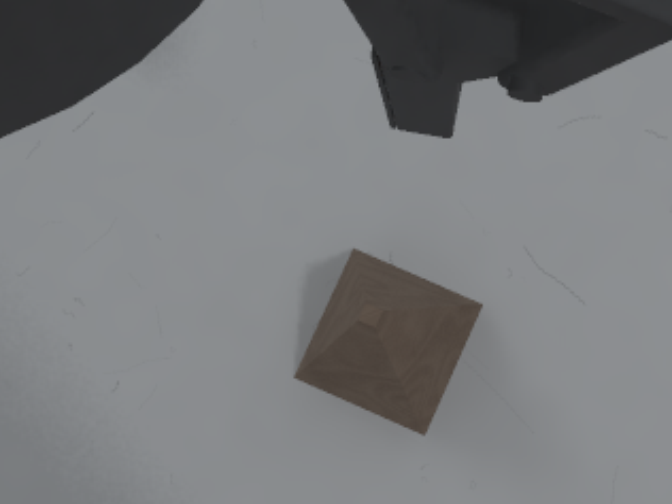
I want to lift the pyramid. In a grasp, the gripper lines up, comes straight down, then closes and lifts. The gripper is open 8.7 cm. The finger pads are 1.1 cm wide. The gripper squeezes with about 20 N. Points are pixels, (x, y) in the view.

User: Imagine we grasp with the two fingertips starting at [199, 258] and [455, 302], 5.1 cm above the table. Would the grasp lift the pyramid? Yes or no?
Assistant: Yes
